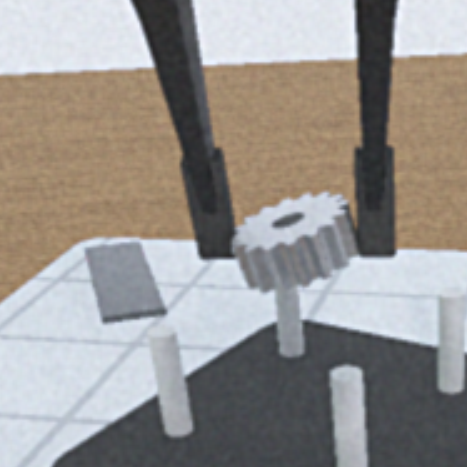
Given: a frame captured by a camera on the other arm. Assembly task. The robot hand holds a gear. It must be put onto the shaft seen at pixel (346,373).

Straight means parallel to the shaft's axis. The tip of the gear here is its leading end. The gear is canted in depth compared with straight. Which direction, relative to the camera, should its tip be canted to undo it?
Toward the camera
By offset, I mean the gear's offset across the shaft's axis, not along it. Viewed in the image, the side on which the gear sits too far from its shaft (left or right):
Left
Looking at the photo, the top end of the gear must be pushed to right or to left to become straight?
right
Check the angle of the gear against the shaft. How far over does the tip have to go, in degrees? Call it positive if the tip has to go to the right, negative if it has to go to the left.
-14.0°
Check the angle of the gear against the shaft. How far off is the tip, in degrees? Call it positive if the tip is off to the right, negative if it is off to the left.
+14.0°
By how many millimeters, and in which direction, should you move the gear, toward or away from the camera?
19 mm toward the camera
